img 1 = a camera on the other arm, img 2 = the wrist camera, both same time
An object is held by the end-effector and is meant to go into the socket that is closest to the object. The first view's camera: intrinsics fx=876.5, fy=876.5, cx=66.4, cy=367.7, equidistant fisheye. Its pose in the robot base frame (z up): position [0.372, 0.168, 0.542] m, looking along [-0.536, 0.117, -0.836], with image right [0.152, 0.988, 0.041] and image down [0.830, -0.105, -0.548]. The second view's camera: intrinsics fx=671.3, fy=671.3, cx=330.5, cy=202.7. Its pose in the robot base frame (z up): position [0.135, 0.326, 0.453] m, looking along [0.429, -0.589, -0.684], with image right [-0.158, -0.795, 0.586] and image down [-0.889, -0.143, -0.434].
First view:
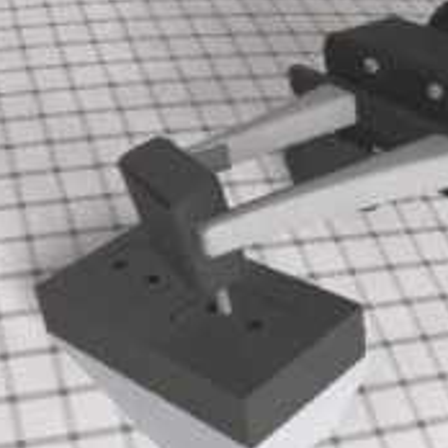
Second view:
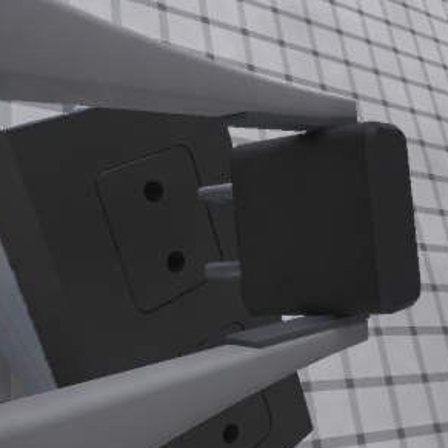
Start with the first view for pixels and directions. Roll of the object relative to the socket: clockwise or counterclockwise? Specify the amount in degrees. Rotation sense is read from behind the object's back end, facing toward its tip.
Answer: clockwise, 17°
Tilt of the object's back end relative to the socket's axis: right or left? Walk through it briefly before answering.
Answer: Tip at (212, 297)
50 mm back along its center line: (167, 175)
If it were straight, that would be at (187, 161)
The difference has a component of 22.0 px left
At about 3.33 px/mm, that's 22.0 / 3.33 = 6.6 mm
Its back end leans asin(6.6 / 50) = 8° that way, so its tip points right
=> left
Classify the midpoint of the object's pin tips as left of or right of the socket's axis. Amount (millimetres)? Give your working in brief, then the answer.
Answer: Tip at (212, 297), socket at (233, 315)
Gap along the axis ≈ 8.9 mm
Pushed straight in, it lands at (215, 318)
Its miss has a component of 17.7 px left
Scale that way ≈ 2.95 px/mm
Offset = 17.7 / 2.95 = 6.0 mm
=> left, 6.0 mm
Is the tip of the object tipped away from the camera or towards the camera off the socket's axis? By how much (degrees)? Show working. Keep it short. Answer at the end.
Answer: If it were straight, the object would be seen about 57° from end-on
It's seen about 50° from end-on
Its back end leans 57 - 50 = 7° towards the camera, so its tip points away from the camera
=> away, 7°
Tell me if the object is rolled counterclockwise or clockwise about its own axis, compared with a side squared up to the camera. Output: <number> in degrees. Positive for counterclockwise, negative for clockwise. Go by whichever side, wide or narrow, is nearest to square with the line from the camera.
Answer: 17
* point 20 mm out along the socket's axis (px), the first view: (225, 265)
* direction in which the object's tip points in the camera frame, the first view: [0.36, 0.67, 0.64]
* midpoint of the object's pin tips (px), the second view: (205, 234)
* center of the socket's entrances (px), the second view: (165, 226)
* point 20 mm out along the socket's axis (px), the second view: (216, 225)
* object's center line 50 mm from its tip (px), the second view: (384, 216)
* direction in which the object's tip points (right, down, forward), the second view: [-0.85, 0.10, 0.51]
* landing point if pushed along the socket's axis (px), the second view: (183, 234)
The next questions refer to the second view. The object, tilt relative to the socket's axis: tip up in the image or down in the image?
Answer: down
